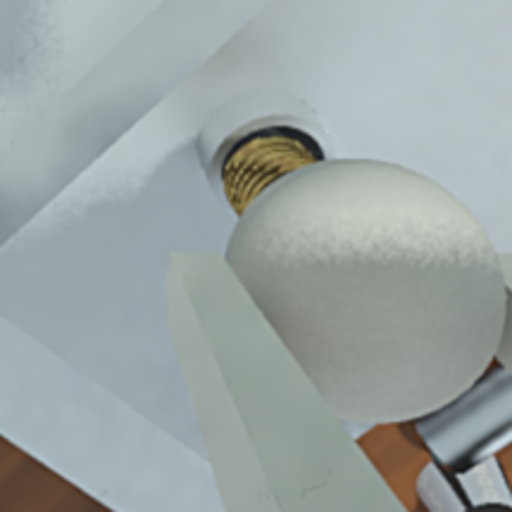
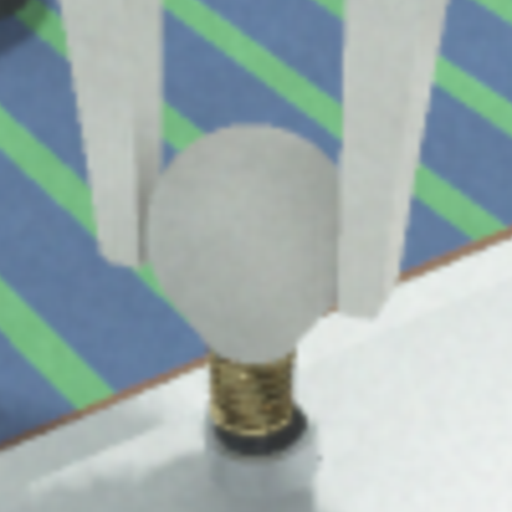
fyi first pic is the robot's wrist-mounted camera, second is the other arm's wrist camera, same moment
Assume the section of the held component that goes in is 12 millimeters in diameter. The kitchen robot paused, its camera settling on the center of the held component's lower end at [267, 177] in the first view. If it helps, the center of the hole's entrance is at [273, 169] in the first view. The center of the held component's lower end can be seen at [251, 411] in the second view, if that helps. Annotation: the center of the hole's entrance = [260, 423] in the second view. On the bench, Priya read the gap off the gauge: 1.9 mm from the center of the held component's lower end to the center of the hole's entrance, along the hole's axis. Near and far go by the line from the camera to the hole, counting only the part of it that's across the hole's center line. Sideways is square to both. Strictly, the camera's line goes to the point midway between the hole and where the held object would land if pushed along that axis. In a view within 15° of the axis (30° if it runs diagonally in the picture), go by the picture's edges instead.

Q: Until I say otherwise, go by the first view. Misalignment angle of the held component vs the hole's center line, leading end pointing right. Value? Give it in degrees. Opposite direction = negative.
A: -6

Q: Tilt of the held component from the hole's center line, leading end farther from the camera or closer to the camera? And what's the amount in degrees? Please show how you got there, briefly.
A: If it were straight, the held component would be seen about 36° from end-on
It's seen about 31° from end-on
Its tail end leans 36 - 31 = 5° closer to the camera, so its leading end points farther from the camera
So: farther, 5°
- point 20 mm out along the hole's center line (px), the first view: [323, 263]
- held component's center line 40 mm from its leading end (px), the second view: [254, 145]
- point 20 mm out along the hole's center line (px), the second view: [248, 309]
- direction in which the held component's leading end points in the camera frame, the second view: [-0.07, 0.76, 0.64]
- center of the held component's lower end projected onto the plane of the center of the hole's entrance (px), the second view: [252, 422]
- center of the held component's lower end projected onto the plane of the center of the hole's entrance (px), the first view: [263, 169]
